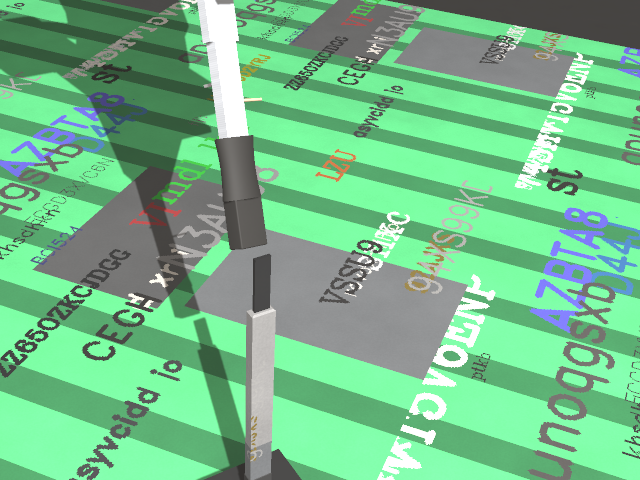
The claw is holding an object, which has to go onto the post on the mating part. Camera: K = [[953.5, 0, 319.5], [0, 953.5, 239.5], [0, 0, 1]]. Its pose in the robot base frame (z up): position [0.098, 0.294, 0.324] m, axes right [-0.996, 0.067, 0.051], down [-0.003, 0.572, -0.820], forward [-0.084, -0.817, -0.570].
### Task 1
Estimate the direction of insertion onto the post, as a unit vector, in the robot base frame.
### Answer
[0.00, 0.00, -1.00]
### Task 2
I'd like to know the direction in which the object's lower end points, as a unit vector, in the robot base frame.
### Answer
[-0.14, 0.50, -0.85]
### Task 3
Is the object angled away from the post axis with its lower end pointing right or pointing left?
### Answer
Right
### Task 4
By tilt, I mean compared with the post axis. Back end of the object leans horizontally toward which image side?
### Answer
Left
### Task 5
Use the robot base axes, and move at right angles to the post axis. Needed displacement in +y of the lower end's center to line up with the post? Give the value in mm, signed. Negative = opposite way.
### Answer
-1.5
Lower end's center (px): [248, 247]
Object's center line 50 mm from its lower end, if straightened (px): [250, 91]
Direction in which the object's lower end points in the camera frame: [0.13, 0.99, 0.09]
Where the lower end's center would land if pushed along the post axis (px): [248, 260]
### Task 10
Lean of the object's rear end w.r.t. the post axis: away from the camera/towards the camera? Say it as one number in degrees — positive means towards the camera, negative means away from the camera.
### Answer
-30.4
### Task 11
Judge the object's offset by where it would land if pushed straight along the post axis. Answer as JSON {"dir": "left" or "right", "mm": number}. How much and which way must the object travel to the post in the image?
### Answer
{"dir": "right", "mm": 4.0}
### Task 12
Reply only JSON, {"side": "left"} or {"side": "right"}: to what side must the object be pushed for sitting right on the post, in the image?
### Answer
{"side": "right"}
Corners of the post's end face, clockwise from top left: [253, 258], [269, 253], [271, 255], [255, 260]
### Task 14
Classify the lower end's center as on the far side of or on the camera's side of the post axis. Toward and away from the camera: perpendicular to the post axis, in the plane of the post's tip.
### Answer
Camera's side
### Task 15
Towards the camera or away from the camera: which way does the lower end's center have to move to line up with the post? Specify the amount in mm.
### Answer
Away, 1.6 mm
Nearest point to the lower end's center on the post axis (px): [262, 244]
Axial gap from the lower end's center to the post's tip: 4.6 mm
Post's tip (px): [262, 257]
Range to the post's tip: 28.2 cm
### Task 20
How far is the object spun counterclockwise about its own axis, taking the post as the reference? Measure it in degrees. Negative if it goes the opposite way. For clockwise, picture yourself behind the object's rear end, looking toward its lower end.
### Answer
14.3
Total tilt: 31.4°
